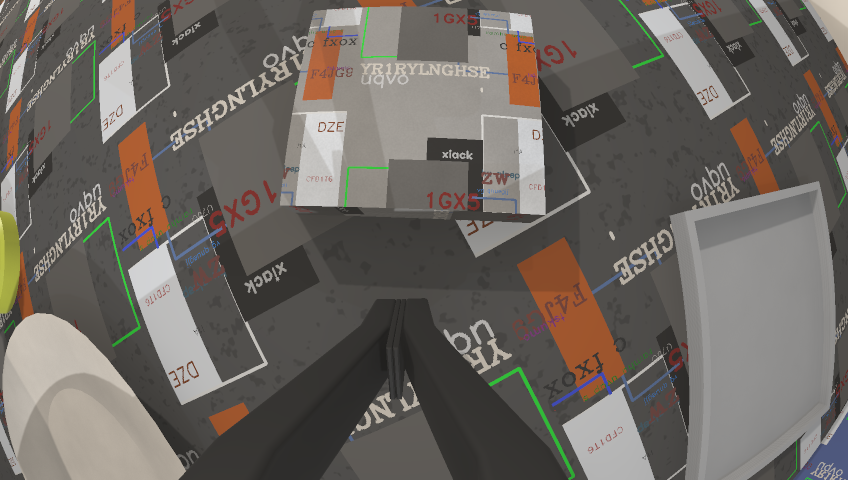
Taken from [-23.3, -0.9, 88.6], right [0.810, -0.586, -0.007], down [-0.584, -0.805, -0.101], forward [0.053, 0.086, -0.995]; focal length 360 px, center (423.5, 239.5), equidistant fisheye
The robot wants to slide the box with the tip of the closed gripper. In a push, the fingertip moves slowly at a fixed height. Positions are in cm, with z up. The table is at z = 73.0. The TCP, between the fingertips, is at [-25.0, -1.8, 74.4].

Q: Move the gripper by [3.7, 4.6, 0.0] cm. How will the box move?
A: It slides along with almost no turn.

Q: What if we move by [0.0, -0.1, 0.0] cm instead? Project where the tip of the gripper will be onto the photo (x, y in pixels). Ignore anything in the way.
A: [404, 321]

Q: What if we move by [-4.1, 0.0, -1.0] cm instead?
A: [328, 369]

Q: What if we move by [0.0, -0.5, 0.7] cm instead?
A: [408, 332]

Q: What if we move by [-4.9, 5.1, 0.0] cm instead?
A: [242, 283]

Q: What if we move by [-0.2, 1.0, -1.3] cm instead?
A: [386, 300]

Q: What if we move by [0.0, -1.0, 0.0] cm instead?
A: [416, 339]

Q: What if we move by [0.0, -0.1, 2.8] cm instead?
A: [398, 333]
